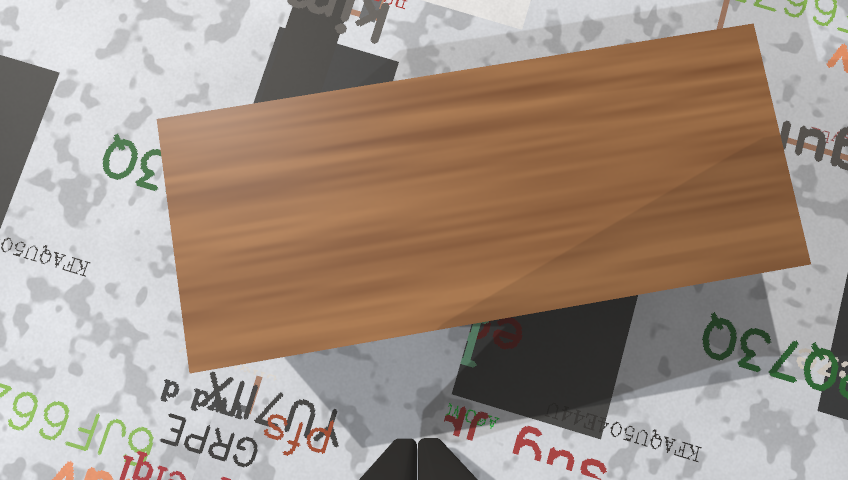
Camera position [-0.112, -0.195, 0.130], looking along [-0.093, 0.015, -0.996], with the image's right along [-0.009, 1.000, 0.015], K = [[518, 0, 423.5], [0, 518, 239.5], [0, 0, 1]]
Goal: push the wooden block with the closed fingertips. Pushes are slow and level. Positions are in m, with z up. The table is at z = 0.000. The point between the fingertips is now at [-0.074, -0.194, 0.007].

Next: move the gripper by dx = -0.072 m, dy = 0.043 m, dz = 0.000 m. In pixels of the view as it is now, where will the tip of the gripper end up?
[596, 149]

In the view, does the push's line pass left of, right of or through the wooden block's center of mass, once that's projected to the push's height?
Right of it

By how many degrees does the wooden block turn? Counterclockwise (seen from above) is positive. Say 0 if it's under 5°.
25

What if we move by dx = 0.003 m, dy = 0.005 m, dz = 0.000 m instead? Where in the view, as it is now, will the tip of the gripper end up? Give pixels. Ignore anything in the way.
[439, 466]

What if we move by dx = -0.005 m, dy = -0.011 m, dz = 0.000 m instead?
[370, 431]

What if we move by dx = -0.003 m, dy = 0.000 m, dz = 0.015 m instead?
[417, 460]
